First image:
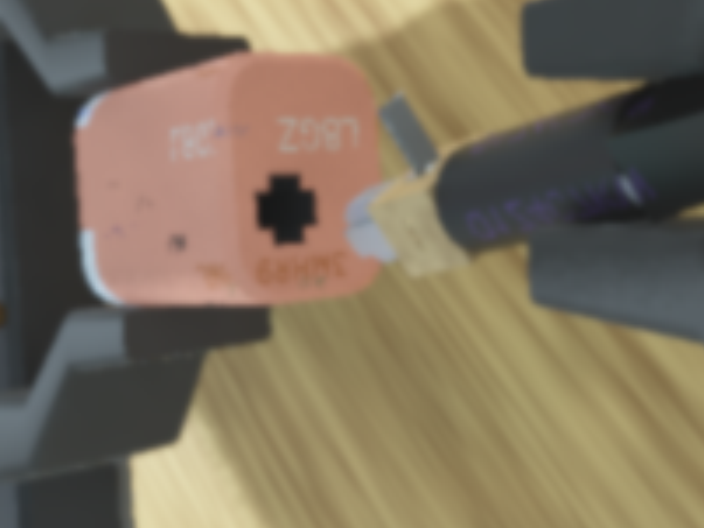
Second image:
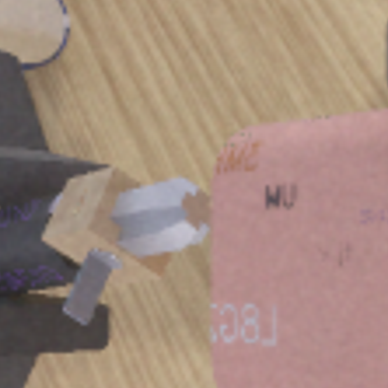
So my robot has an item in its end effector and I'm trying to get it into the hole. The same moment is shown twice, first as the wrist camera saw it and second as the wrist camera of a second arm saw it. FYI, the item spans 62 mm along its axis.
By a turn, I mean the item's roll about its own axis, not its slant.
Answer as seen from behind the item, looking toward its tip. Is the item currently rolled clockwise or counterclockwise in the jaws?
Counterclockwise
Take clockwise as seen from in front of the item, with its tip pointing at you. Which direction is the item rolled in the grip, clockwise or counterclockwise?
Clockwise
